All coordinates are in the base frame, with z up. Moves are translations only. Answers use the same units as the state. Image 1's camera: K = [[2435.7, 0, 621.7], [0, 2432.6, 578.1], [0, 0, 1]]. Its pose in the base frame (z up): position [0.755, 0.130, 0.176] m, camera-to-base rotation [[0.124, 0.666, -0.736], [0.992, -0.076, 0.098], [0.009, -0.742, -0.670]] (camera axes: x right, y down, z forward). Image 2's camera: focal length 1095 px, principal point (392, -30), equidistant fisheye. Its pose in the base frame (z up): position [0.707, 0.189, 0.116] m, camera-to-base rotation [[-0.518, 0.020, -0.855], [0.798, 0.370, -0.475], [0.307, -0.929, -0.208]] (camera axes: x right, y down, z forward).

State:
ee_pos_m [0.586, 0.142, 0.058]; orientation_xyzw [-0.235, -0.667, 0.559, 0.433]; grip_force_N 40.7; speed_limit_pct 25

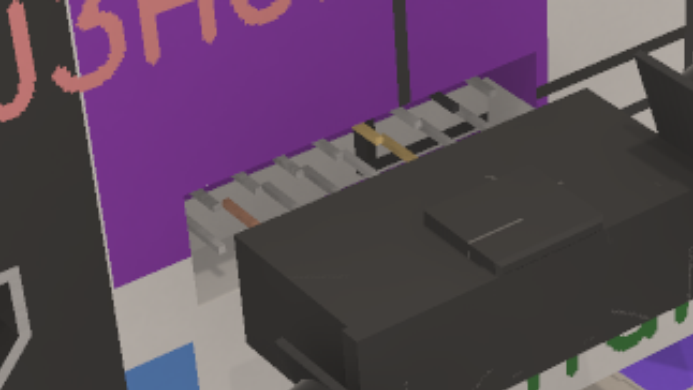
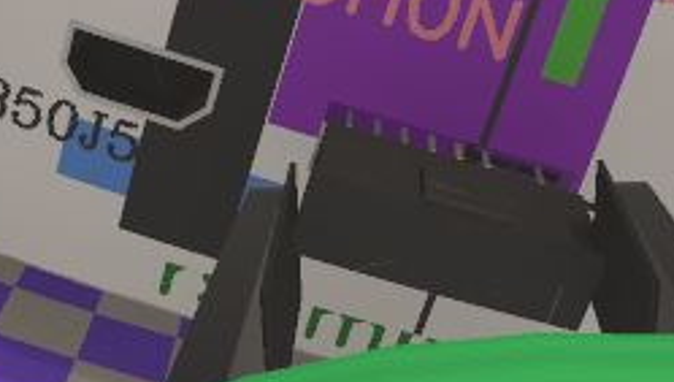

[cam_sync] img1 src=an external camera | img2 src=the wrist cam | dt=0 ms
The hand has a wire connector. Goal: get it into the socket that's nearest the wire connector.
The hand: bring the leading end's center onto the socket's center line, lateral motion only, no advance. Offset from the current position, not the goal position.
[0.000, 0.000, 0.000]

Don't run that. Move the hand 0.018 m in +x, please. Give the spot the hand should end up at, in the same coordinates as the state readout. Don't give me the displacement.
[0.604, 0.142, 0.058]
